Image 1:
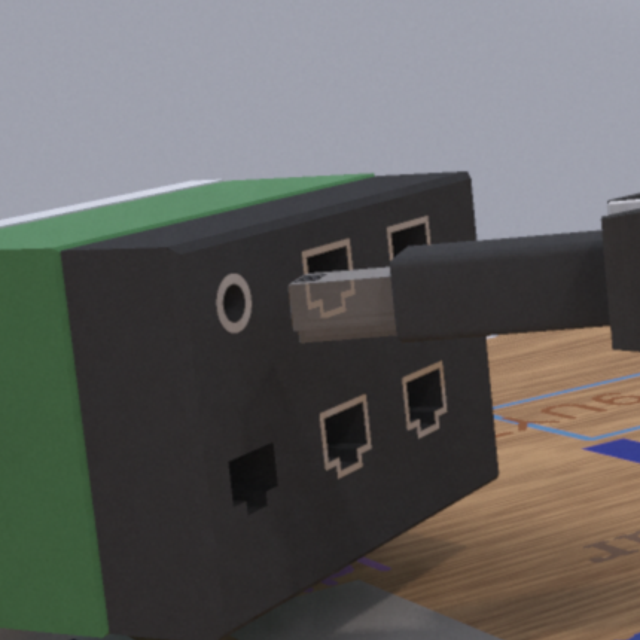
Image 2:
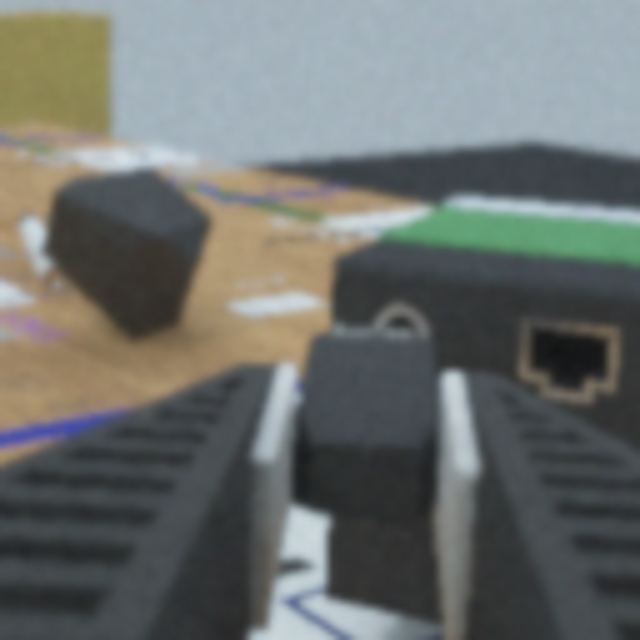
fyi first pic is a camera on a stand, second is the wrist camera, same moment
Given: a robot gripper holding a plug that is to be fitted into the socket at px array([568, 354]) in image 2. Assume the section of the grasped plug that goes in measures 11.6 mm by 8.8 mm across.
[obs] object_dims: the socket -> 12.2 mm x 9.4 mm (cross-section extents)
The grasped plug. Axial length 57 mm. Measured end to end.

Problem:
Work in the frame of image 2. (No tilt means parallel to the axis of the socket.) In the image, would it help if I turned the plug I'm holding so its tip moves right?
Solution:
Yes
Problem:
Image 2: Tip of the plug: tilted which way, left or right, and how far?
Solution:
22° to the left
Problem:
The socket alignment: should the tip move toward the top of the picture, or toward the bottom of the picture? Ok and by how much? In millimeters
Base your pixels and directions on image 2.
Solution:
0.4 mm down
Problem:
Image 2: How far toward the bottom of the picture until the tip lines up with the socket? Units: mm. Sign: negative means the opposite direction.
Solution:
0.4
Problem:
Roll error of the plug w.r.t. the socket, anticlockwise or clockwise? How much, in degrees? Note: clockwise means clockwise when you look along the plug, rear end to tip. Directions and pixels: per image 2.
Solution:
1° clockwise
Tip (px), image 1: (297, 302)
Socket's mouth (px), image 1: (328, 273)
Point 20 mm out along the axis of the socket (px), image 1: (439, 271)
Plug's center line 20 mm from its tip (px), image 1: (436, 291)
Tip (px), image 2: (370, 349)
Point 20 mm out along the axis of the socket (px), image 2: (530, 389)
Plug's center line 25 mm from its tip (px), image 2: (368, 398)
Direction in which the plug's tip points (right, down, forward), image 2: [0.08, -0.22, 0.97]
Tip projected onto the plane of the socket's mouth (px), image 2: (398, 332)
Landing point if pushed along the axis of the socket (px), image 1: (232, 303)
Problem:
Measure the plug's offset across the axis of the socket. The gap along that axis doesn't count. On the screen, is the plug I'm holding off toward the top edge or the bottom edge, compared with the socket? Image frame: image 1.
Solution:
bottom
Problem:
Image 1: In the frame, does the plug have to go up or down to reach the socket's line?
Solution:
It has to go up in the frame.
